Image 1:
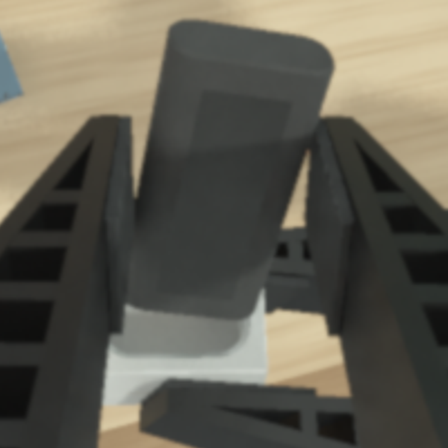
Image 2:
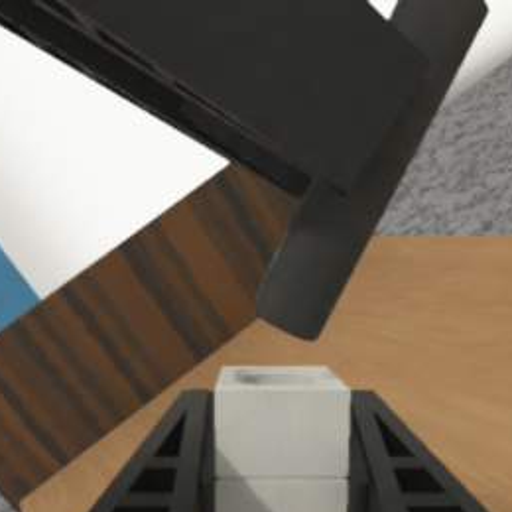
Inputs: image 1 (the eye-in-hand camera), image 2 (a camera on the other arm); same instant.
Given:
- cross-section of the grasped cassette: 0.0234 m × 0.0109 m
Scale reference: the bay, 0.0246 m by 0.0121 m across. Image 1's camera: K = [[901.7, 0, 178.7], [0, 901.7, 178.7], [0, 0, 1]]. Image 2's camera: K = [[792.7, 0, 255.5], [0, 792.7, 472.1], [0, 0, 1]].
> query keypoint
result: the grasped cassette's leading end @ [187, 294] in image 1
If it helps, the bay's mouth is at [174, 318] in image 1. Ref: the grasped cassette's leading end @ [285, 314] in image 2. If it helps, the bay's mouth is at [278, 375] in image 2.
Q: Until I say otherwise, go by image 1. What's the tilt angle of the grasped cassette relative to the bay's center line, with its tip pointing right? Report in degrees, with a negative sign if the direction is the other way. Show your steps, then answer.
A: Tip at [187, 294]
30 mm back along its center line: [224, 150]
If it were straight, that would be at [187, 220]
The difference has a component of 39.4 px right
At about 6.98 px/mm, that's 39.4 / 6.98 = 5.6 mm
Its back end leans asin(5.6 / 30) = 11° that way, so its tip points left
Answer: -11

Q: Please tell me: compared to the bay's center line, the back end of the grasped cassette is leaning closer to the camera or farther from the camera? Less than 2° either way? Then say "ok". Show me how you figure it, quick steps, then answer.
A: Tip at [187, 294]
30 mm back along its center line: [224, 150]
If it were straight, that would be at [187, 220]
The difference has a component of 80.7 px farther from the camera
At about 6.24 px/mm, that's 80.7 / 6.24 = 12.9 mm
Its back end leans asin(12.9 / 30) = 25° that way, so its tip points closer to the camera
Answer: farther

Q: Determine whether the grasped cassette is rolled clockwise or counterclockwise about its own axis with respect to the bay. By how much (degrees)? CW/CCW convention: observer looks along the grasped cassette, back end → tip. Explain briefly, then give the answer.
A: Across its tip, its midline runs from [121, 287] to [251, 301]
Matched to the bay, that would run from [121, 288] to [251, 300]
So it's rolled about 1° clockwise
Answer: 1° clockwise

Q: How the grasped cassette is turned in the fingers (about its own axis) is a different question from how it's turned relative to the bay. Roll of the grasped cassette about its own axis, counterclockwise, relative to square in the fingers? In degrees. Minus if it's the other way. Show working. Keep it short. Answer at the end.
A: Across its tip, its midline runs from [121, 287] to [251, 301]
Square in the fingers, that would run from [121, 285] to [251, 303]
So it's rolled about 2° counterclockwise
Answer: 2
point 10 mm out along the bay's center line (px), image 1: [174, 299]
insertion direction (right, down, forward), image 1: [0.00, 0.45, 0.89]
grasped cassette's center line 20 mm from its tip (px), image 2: [345, 194]
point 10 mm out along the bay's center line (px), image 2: [279, 313]
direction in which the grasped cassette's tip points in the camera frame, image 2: [-0.43, 0.82, 0.38]
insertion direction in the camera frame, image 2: [0.00, 0.97, 0.23]
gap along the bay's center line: 9.8 mm
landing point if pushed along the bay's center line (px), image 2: [284, 376]
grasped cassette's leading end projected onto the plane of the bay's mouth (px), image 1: [186, 313]

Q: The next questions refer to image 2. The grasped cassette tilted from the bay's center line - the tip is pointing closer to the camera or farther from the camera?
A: farther

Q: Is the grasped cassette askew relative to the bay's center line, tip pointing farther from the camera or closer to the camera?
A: farther
